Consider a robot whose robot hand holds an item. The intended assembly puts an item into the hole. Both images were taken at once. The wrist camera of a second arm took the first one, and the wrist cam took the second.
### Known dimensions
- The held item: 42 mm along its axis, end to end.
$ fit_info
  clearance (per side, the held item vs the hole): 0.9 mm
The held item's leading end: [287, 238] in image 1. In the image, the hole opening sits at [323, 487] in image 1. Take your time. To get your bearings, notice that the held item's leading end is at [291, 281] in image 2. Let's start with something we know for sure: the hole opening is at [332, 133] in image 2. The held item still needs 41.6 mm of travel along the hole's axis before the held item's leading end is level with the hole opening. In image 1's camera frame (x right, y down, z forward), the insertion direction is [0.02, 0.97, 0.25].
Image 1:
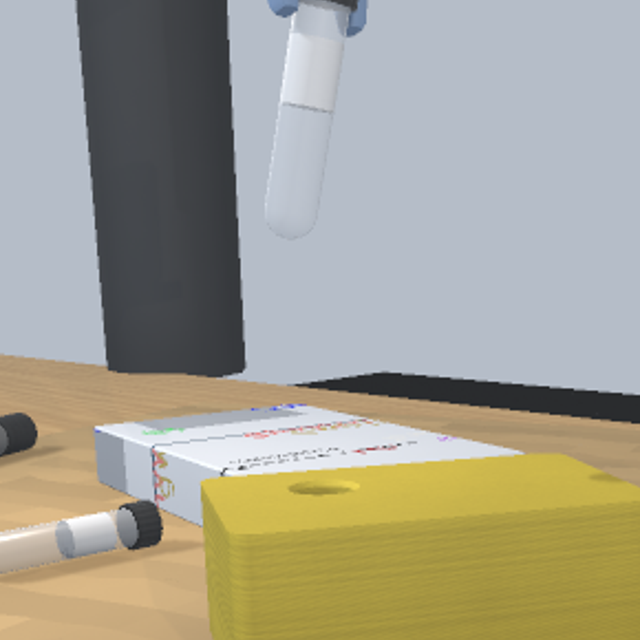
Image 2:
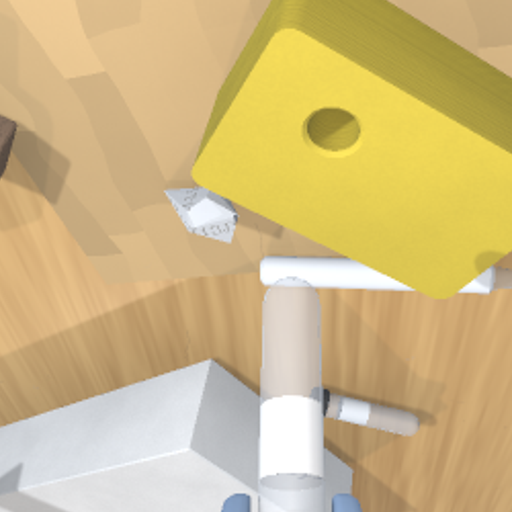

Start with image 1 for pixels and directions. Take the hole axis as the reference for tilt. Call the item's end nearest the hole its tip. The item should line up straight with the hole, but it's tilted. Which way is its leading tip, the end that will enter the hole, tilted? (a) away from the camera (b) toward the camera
a
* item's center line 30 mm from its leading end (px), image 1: [316, 45]
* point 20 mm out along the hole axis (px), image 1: [319, 370]
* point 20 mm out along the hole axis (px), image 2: [322, 203]
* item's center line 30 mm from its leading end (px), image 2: [291, 475]
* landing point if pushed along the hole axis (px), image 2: [320, 116]
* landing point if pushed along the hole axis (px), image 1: [298, 486]
